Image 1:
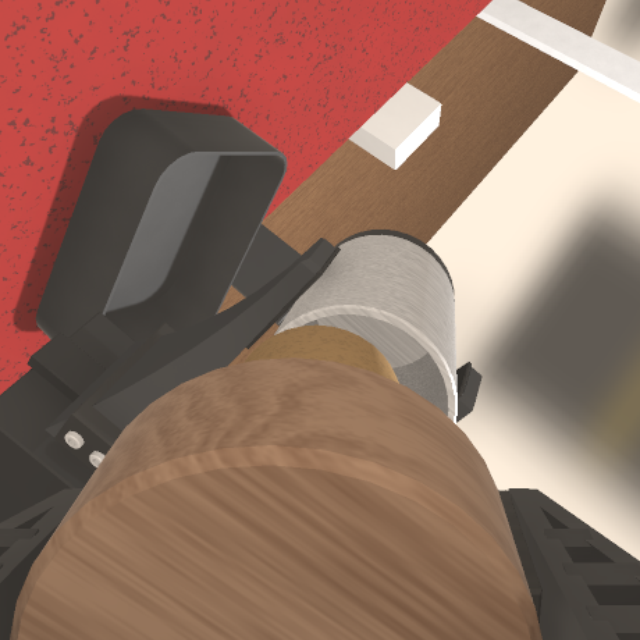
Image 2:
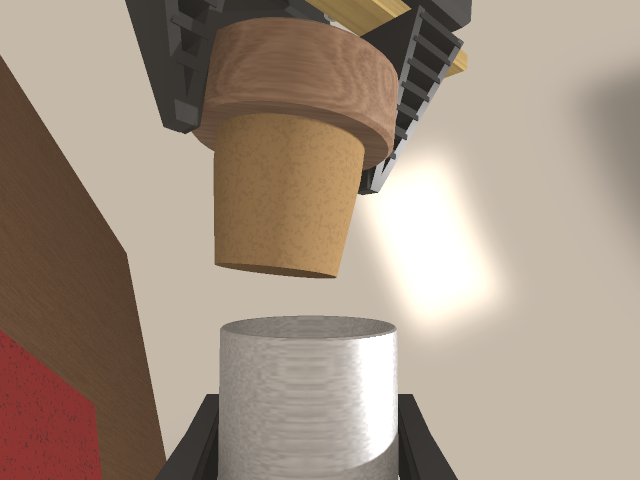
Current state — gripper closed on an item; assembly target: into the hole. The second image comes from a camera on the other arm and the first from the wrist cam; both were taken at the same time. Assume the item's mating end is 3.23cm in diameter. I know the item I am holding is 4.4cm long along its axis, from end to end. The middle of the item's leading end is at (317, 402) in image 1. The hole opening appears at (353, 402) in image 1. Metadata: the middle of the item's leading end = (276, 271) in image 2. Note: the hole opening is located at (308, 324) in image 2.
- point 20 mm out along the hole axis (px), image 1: (331, 477)
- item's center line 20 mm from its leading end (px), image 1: (304, 490)
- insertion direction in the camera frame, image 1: [0.13, -0.24, 0.96]
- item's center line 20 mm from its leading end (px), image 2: (286, 181)
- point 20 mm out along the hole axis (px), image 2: (309, 228)
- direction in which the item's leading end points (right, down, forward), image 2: [-0.10, 0.98, -0.15]
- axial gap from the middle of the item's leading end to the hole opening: 0.011 m
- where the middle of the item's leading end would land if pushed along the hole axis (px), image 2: (276, 323)
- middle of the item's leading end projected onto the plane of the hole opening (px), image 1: (330, 368)

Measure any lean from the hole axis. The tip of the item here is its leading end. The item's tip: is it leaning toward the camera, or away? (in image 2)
toward

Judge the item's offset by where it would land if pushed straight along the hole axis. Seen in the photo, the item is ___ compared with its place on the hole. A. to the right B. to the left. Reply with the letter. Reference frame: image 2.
B

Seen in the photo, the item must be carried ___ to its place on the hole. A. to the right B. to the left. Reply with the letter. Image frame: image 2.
A

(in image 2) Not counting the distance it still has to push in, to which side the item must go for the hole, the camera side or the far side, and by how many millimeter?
To the camera side, 3 mm.

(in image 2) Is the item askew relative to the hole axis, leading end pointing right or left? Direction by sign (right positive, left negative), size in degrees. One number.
-6

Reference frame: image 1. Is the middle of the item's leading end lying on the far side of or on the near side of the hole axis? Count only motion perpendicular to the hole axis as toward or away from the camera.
near side

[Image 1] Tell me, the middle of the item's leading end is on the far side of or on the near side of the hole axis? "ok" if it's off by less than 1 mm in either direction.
near side
